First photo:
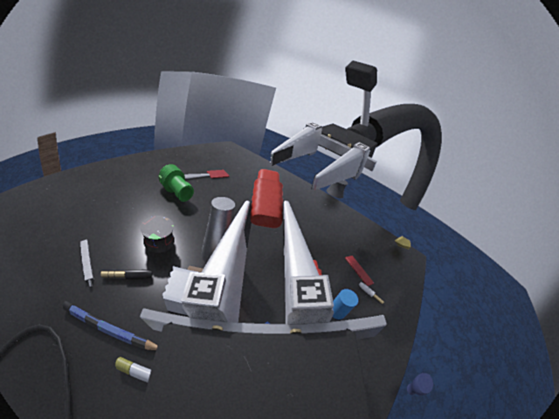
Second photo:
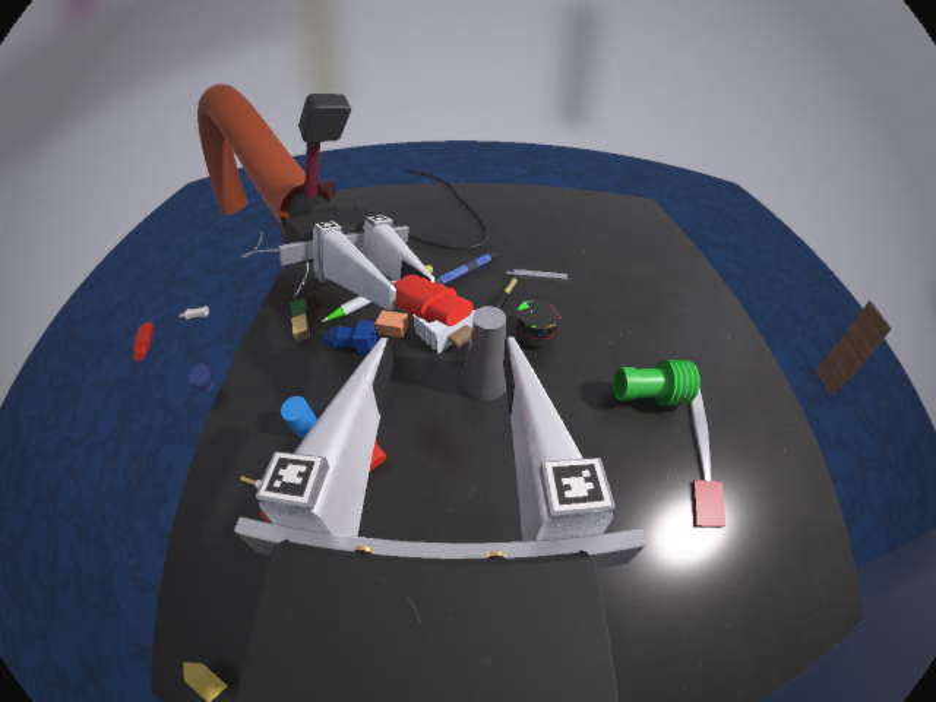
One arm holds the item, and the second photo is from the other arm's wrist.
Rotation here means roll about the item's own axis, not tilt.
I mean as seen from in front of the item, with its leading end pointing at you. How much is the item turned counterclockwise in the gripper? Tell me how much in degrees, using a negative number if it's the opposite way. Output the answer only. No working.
15
